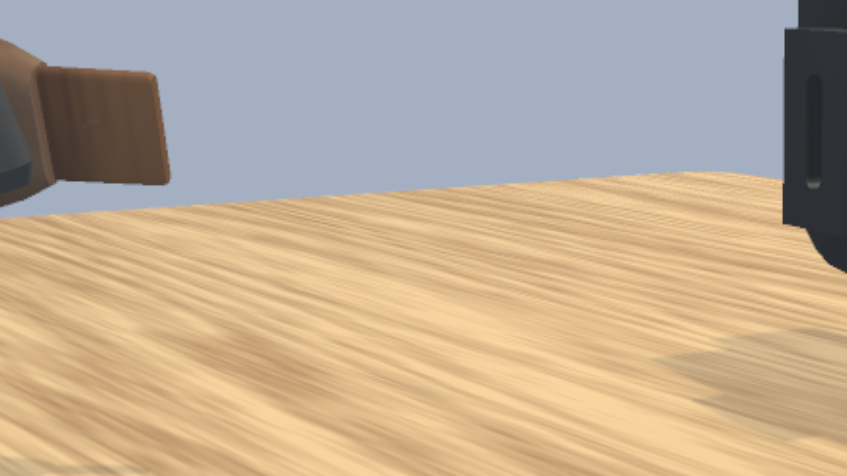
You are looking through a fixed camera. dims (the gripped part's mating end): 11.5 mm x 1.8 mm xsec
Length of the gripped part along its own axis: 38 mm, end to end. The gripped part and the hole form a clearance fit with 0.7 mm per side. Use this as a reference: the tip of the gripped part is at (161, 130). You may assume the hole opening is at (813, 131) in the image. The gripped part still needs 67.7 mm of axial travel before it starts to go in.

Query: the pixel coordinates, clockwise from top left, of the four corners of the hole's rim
(806, 73), (822, 74), (821, 190), (805, 187)
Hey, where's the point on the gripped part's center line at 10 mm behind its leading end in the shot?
(54, 124)
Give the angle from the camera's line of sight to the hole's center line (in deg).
56 degrees
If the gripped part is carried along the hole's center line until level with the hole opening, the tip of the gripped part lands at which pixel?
(751, 113)
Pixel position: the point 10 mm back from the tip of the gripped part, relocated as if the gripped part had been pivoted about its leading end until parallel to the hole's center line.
(51, 133)
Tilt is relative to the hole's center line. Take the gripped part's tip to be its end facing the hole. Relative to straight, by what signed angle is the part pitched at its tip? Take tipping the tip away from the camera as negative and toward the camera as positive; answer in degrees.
+31°
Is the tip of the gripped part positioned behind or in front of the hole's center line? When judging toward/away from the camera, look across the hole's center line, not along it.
Behind
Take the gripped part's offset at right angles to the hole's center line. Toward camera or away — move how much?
13.2 mm toward the camera.
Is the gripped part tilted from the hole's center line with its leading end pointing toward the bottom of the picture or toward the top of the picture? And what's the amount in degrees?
Down, 5 degrees
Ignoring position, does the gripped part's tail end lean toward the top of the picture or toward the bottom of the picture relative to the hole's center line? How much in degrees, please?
Up, 5 degrees
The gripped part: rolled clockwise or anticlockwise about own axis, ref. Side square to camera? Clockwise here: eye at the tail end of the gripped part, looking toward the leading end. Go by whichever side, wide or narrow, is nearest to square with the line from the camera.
Clockwise
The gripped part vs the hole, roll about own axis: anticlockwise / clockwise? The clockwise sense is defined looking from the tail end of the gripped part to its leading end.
Clockwise
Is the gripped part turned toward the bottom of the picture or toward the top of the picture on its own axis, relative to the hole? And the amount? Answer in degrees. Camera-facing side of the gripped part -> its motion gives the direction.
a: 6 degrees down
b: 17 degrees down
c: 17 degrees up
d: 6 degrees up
b
